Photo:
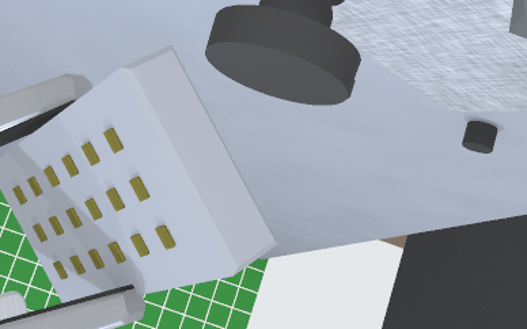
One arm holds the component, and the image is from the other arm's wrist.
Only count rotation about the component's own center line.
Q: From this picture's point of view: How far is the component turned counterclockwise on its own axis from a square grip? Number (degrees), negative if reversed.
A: 17

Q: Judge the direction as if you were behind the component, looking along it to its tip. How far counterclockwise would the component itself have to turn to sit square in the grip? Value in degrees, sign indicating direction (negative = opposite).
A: 17

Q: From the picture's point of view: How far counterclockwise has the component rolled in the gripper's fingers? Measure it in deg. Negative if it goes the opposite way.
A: 17

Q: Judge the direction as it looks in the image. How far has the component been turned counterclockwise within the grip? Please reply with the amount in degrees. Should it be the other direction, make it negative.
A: 17
